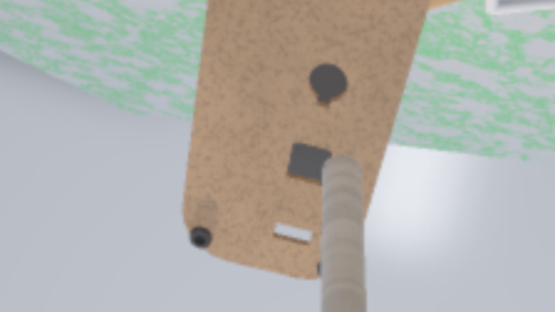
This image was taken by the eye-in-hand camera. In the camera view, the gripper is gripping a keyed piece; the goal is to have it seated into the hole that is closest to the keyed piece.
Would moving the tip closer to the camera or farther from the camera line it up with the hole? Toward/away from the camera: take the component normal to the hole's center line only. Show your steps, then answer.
Tip at [341, 170], hole at [327, 83]
Gap along the axis ≈ 31.8 mm
Pushed straight in, it lands at [354, 94]
Its miss has a component of 5.4 px farther from the camera
Scale that way ≈ 4.56 px/mm
Offset = 5.4 / 4.56 = 1.2 mm
Answer: closer
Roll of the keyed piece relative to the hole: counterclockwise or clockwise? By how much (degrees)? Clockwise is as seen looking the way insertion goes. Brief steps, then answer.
Across its tip, its midline runs from [322, 171] to [361, 170]
Matched to the hole, that would run from [322, 167] to [360, 174]
So it's rolled about 13° counterclockwise
Answer: counterclockwise, 13°
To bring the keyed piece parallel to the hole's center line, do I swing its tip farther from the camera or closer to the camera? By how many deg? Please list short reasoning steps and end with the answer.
If it were straight, the keyed piece would be seen about 30° from end-on
It's seen about 33° from end-on
Its back end leans 33 - 30 = 3° farther from the camera, so its tip points closer to the camera
Answer: farther, 3°
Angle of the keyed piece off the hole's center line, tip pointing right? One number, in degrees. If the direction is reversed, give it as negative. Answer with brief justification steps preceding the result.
Tip at [341, 170]
30 mm back along its center line: [343, 273]
If it were straight, that would be at [326, 263]
The difference has a component of 18.6 px right
At about 6.03 px/mm, that's 18.6 / 6.03 = 3.1 mm
Its back end leans asin(3.1 / 30) = 6° that way, so its tip points left
Answer: -6
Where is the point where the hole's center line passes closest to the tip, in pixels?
[311, 158]
